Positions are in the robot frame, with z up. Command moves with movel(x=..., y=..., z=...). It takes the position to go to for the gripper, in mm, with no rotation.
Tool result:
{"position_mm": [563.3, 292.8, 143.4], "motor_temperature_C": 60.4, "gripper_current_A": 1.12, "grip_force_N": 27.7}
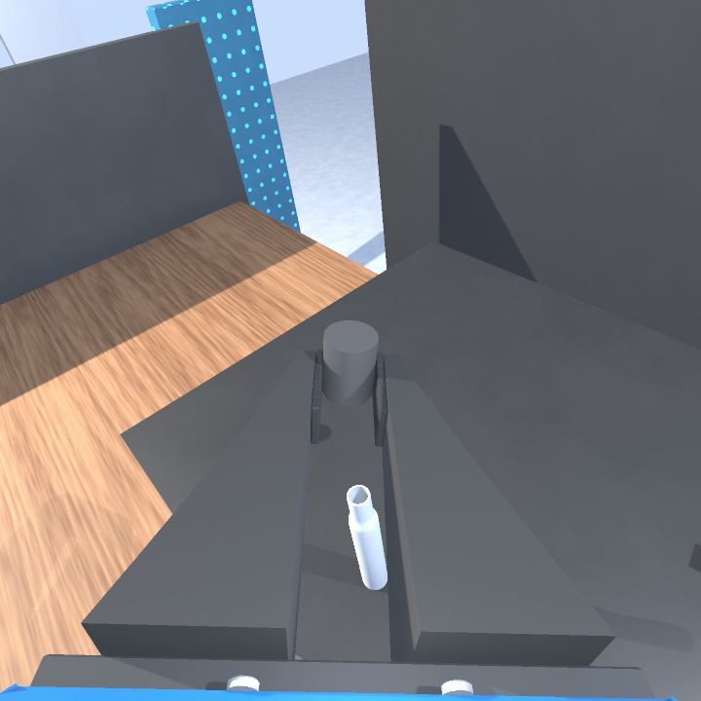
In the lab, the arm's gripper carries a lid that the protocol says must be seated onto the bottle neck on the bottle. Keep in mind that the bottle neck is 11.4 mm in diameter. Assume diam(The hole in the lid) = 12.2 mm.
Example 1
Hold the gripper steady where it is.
movel(x=563.3, y=292.8, z=143.4)
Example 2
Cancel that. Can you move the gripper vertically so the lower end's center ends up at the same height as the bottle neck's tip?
movel(x=563.3, y=292.8, z=55.5)
